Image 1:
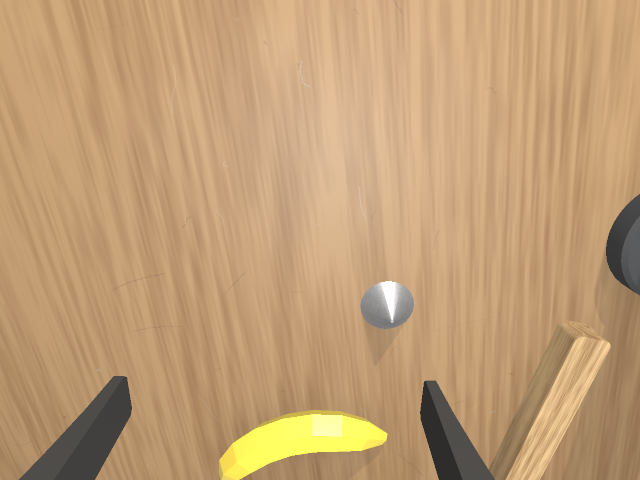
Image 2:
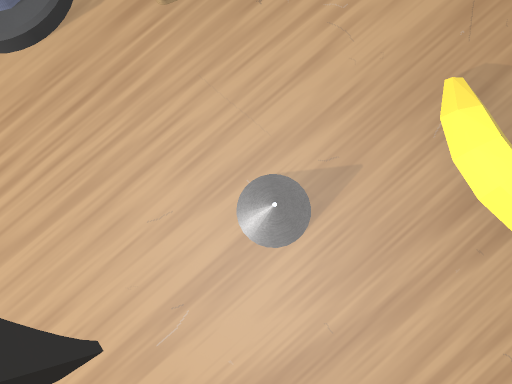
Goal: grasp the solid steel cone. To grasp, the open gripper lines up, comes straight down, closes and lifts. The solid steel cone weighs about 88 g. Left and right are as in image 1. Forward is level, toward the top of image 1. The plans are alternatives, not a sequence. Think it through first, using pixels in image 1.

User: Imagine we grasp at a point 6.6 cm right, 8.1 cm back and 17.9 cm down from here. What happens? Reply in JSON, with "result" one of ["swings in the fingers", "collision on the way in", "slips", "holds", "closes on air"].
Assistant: Open fingertips: (335, 317) and (446, 319)
Their height above the table: 1.9 cm
Way in: clear.
The fingers overlap it by 0.5 cm from their tips.
They meet a corner or a slope.
That's too steep for friction to hold.
Answer: {"result": "slips"}

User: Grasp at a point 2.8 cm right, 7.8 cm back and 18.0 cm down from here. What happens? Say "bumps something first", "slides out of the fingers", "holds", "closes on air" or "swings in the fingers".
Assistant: Open fingertips: (284, 314) and (394, 315)
Their height above the table: 1.8 cm
Way in: a finger hits the solid steel cone at (395, 319).
Answer: bumps something first
